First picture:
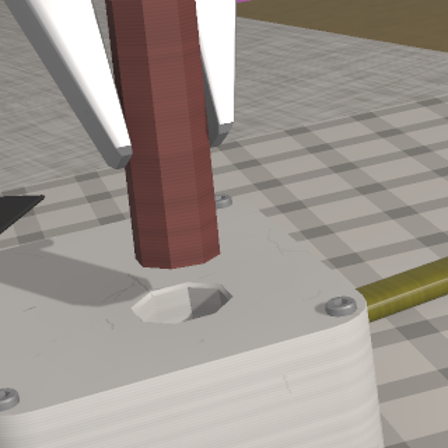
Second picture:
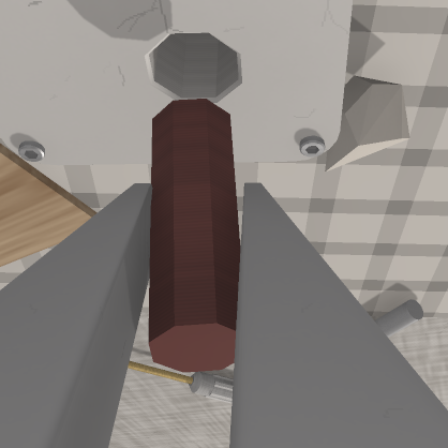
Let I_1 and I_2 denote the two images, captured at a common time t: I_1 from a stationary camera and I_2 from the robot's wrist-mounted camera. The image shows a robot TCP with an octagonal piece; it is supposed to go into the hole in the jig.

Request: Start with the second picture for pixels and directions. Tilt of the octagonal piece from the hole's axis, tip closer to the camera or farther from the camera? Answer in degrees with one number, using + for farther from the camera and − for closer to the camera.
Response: +4
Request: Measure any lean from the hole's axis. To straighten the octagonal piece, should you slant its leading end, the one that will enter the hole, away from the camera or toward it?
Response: toward
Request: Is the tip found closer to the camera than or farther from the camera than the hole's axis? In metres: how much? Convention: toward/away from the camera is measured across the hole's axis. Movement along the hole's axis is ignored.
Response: 0.004 m farther
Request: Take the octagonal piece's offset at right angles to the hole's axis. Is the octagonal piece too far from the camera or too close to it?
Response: Too far from the camera, by 4 mm.
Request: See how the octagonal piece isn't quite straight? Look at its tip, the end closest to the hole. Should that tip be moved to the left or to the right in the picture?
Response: Right
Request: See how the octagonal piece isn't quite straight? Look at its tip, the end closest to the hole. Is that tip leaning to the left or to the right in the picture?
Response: Left
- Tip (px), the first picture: (177, 256)
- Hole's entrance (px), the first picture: (181, 302)
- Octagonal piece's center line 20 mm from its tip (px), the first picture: (165, 143)
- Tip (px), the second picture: (192, 128)
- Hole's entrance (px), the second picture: (194, 69)
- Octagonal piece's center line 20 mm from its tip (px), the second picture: (195, 214)
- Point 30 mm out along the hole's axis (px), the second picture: (184, 201)
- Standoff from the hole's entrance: 0.010 m
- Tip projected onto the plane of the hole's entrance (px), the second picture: (195, 86)
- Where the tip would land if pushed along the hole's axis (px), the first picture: (187, 310)
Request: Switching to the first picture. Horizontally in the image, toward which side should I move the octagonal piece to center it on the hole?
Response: The left.
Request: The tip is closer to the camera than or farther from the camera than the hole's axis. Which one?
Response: Closer
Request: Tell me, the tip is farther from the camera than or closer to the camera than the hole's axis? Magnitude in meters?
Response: 0.004 m closer
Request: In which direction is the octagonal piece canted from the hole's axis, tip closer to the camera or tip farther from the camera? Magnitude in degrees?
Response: 4° closer
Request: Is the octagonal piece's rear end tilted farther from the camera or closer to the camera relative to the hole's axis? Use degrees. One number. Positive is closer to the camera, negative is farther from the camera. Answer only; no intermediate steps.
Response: -4
